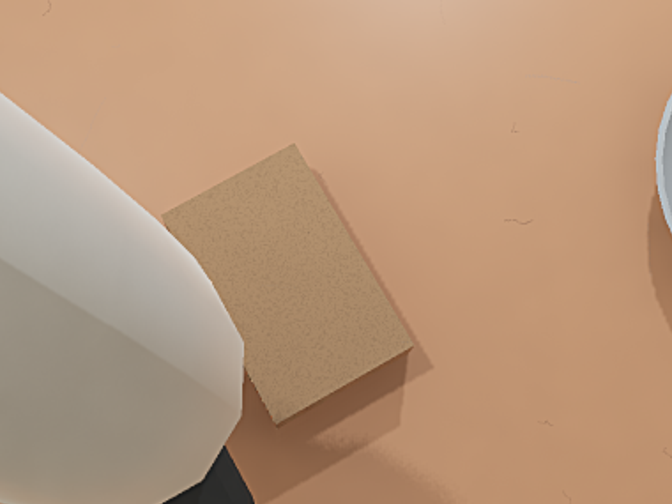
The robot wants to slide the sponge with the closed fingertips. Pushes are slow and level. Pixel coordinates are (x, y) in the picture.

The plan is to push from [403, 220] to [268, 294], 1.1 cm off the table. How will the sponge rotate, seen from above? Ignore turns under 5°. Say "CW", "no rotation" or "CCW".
no rotation
